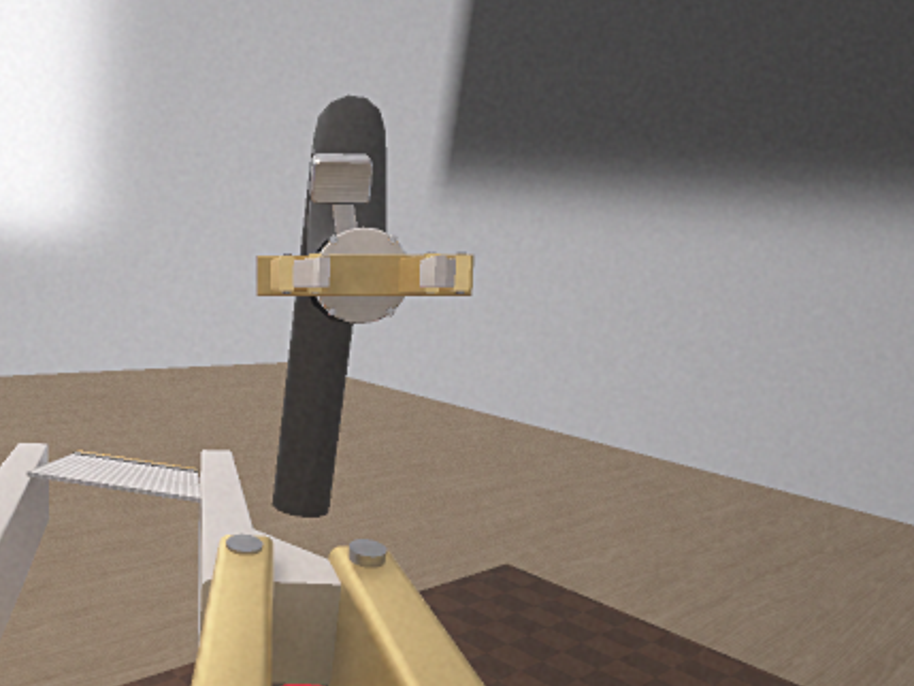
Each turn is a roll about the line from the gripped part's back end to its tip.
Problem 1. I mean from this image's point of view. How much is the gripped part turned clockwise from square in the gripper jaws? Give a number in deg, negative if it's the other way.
6

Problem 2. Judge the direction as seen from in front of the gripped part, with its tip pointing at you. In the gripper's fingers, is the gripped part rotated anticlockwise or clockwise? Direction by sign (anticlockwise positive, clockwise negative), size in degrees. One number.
6

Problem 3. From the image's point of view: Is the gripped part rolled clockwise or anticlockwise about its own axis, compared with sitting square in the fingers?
clockwise

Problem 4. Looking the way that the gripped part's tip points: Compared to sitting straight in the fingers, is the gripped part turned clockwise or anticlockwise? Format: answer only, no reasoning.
clockwise
